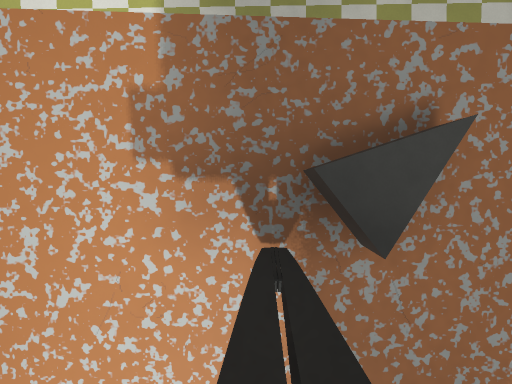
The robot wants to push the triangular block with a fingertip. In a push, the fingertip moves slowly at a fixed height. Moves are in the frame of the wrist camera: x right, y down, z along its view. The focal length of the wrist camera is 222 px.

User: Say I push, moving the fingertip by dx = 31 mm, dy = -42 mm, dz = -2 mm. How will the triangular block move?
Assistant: It slides, and turns clockwise by about 15° (seen from above).
